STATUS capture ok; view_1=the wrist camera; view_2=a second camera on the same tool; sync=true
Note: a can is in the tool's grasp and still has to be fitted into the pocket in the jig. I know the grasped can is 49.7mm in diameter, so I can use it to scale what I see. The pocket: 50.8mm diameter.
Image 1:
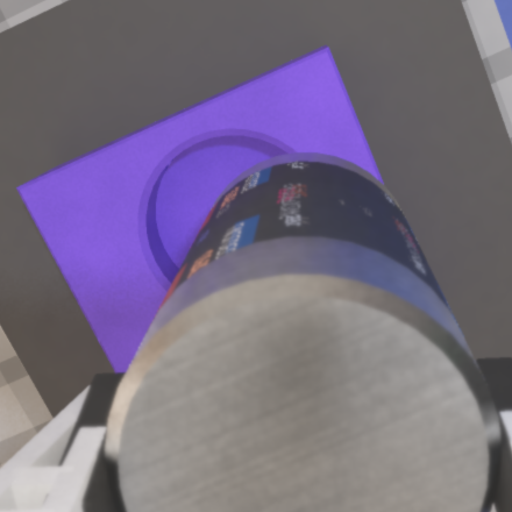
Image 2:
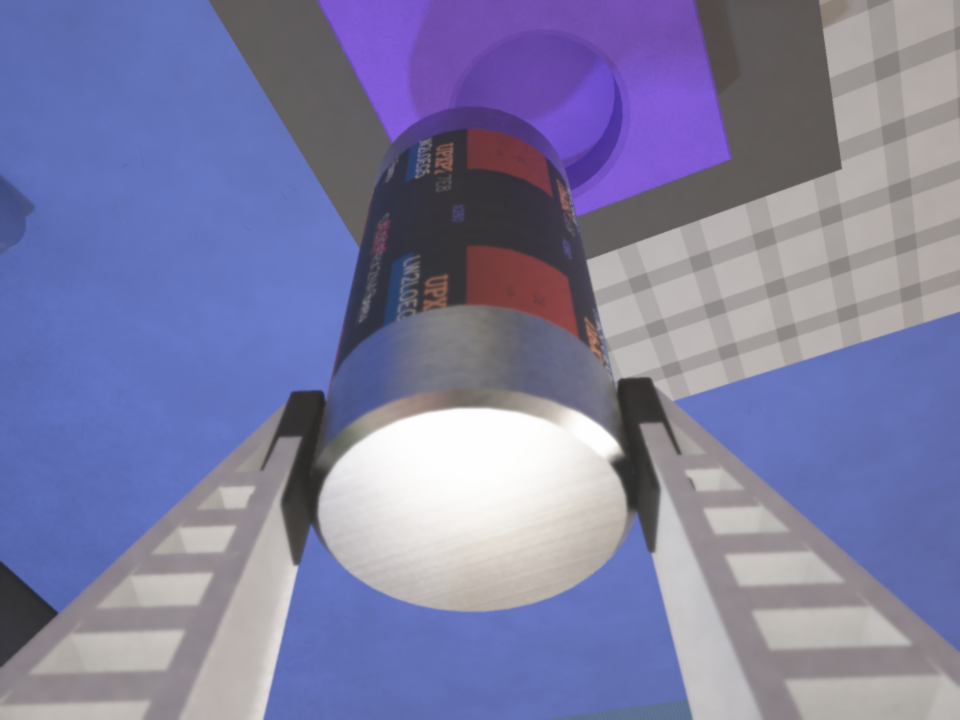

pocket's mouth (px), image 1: (235, 228)
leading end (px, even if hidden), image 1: (306, 257)
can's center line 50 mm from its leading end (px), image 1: (305, 327)
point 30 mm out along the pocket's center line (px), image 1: (225, 253)
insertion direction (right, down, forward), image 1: [0.00, -0.32, 0.95]
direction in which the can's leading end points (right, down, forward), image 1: [0.00, -0.33, 0.94]
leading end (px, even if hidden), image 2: (471, 198)
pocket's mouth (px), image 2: (538, 125)
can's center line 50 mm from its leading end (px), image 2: (472, 310)
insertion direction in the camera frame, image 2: [-0.01, -0.63, 0.78]
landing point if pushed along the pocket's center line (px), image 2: (471, 131)
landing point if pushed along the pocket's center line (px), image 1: (306, 221)

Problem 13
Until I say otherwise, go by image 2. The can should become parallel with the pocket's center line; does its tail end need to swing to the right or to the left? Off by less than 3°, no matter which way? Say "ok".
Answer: ok

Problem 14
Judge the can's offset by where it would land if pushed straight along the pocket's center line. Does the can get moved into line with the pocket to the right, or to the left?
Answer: right

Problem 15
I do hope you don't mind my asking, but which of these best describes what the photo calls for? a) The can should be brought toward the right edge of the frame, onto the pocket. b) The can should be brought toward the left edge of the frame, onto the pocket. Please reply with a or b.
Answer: a

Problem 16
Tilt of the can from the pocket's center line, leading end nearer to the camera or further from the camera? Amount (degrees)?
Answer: further, 1°

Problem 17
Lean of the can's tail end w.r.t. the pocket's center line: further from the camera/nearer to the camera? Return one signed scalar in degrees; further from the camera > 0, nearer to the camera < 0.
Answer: -1
